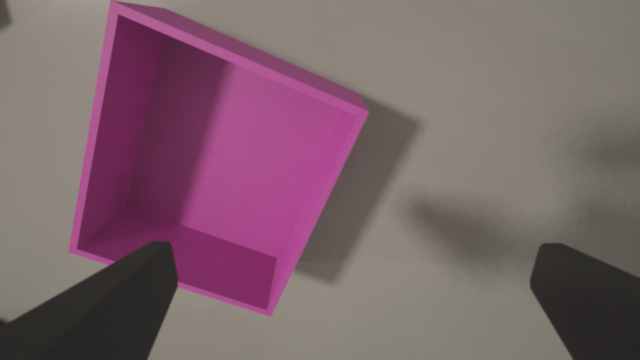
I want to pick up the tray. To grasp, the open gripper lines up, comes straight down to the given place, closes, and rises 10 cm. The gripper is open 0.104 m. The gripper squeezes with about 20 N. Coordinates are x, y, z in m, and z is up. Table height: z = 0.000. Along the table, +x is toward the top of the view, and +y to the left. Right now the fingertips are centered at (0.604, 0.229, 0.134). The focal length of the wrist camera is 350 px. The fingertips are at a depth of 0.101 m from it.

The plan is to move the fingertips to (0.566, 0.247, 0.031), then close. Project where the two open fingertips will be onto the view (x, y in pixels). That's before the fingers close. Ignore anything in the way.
(221, 212) and (394, 213)

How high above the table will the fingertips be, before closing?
0.031 m

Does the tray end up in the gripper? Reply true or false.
true

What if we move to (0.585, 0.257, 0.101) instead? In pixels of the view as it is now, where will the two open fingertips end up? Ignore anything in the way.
(144, 252) and (407, 253)

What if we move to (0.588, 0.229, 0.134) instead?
(183, 304) and (522, 306)

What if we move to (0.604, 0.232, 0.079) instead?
(216, 186) and (457, 187)

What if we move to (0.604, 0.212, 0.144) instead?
(227, 286) and (624, 288)

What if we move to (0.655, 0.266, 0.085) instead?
(103, 64) and (391, 65)

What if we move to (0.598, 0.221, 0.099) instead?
(233, 220) and (503, 221)

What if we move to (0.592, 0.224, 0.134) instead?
(199, 294) and (542, 295)

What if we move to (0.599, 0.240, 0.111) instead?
(173, 235) and (466, 237)
